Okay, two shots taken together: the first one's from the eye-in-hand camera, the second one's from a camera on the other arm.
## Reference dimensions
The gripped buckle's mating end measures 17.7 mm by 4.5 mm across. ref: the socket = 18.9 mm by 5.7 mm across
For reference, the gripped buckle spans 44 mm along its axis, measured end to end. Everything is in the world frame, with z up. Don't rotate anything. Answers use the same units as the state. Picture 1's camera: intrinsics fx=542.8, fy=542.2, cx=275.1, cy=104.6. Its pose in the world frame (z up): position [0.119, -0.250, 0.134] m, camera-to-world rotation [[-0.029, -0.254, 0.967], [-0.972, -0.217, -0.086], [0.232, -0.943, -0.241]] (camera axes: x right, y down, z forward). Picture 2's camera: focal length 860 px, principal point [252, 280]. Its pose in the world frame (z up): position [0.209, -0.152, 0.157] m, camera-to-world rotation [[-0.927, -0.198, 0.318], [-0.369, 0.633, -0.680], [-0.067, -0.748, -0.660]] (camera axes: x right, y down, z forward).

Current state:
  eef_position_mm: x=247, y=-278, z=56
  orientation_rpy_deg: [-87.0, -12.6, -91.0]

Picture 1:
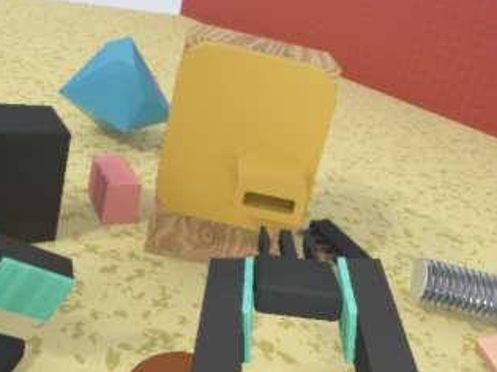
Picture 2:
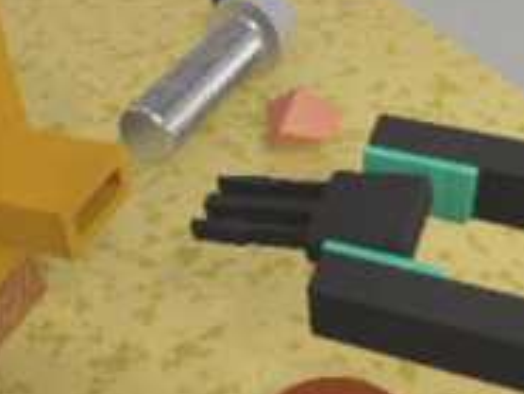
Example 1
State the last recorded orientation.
[-87.0, -12.6, -91.0]

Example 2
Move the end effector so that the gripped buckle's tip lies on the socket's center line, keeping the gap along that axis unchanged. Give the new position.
x=247, y=-273, z=56
